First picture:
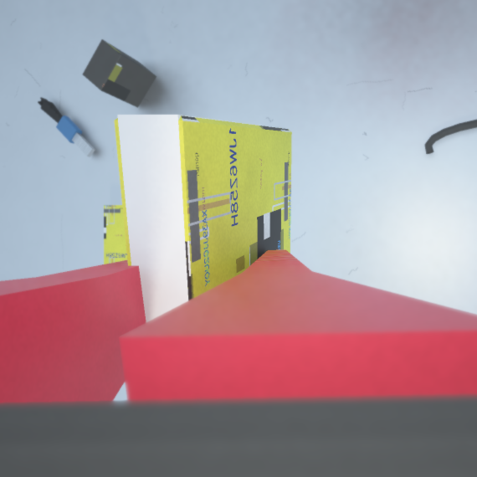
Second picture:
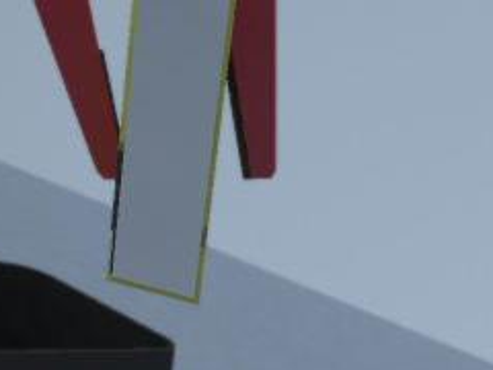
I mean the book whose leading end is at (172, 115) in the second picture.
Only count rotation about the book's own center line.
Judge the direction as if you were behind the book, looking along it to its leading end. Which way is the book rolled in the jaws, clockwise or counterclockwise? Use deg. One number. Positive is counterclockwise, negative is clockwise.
18

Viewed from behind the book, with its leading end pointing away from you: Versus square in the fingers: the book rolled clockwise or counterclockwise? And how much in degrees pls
Counterclockwise, 18 degrees

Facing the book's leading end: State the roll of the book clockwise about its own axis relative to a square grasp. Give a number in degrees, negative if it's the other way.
18
